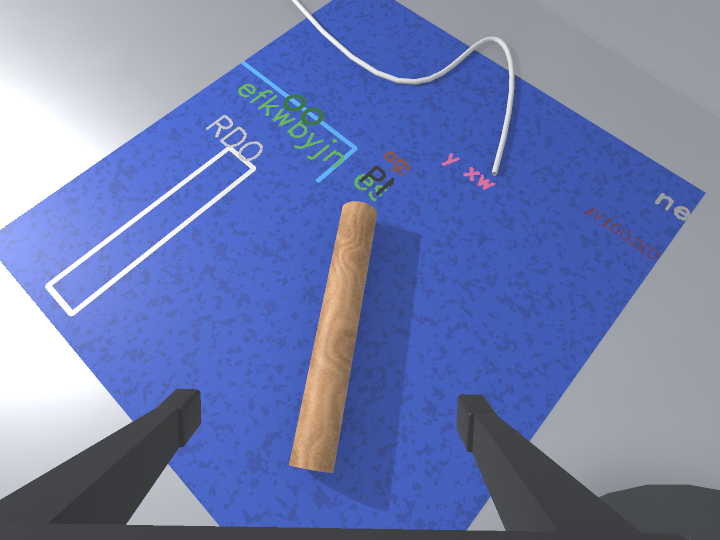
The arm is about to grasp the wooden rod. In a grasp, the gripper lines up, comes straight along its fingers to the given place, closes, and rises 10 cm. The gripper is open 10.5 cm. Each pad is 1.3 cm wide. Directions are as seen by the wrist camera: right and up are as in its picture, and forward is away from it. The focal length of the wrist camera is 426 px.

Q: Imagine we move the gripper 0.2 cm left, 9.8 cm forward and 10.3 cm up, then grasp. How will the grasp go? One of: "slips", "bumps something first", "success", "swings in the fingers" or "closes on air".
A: closes on air

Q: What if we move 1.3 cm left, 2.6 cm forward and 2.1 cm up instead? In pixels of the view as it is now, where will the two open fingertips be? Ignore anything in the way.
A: (193, 343) and (415, 348)

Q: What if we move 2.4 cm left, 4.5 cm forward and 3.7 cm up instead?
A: (187, 307) and (390, 311)
